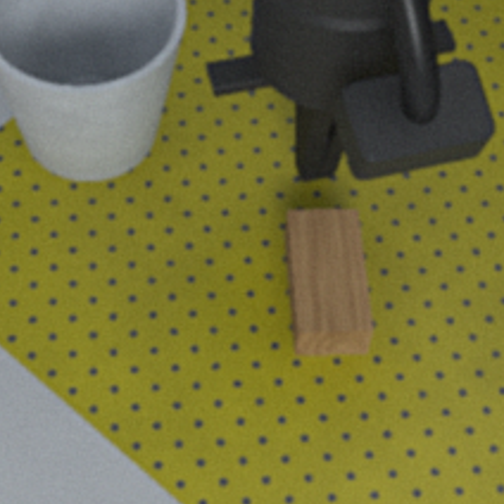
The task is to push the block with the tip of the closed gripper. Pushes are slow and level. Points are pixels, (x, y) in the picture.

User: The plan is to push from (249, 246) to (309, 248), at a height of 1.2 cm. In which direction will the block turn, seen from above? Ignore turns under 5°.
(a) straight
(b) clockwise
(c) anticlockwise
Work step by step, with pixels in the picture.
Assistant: In the picture, it goes mostly right.
The center of mass is at (326, 281).
The push's line passes above the center of mass.
Pushing right, above the center of mass, turns it clockwise.
Answer: b
